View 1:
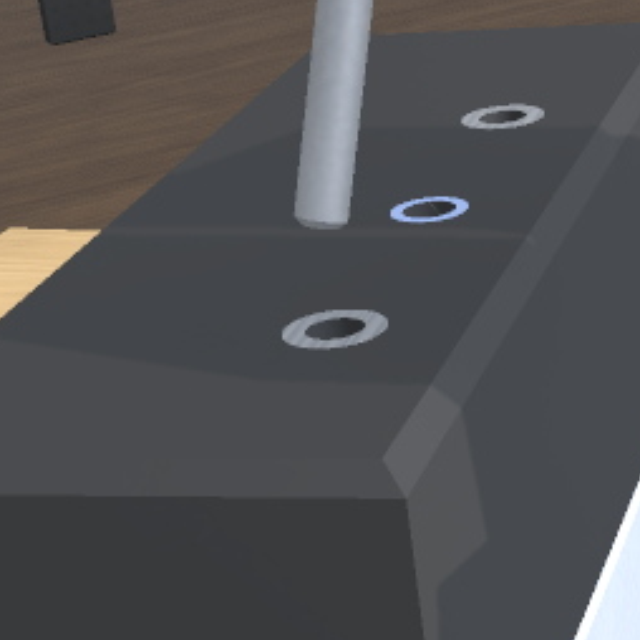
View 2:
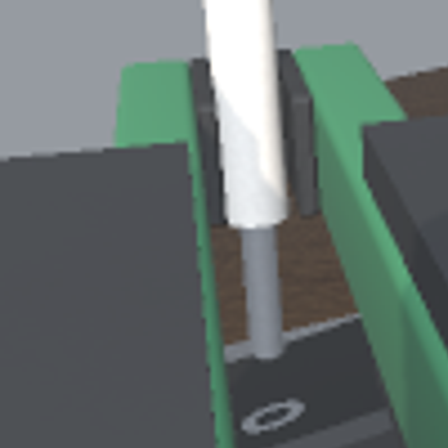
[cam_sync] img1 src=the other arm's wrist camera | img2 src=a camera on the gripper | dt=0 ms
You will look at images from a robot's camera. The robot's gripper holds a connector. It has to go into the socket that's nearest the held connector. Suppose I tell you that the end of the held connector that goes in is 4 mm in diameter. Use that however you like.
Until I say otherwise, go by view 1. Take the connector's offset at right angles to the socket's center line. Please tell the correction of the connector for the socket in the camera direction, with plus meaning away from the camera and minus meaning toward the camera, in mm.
-2.1 mm
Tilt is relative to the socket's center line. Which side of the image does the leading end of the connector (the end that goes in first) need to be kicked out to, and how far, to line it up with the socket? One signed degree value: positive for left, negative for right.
-14°
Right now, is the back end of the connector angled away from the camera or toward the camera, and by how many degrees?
Away from the camera, 10 degrees
